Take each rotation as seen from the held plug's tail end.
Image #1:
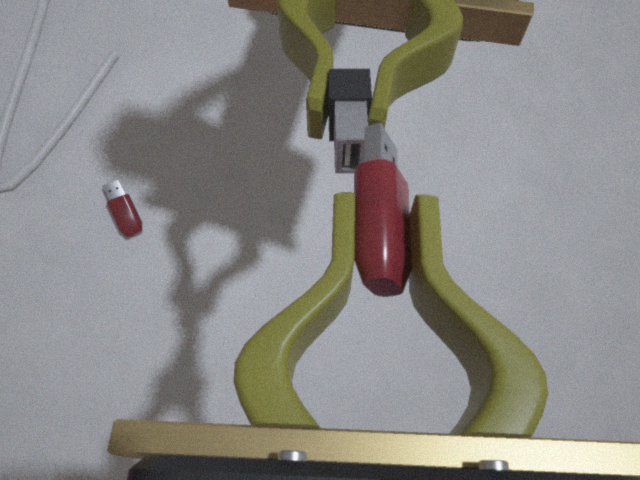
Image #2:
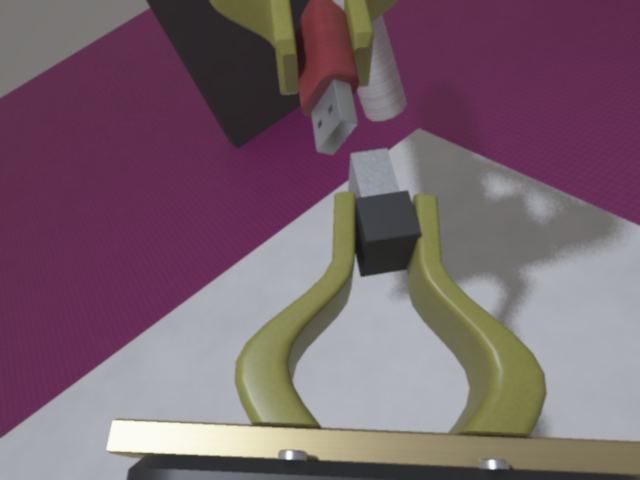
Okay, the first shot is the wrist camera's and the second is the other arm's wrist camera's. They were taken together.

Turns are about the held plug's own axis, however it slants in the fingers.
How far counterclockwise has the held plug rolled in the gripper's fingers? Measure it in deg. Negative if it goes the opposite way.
27
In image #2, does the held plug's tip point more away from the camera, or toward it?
toward
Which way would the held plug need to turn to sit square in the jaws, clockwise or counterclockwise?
clockwise
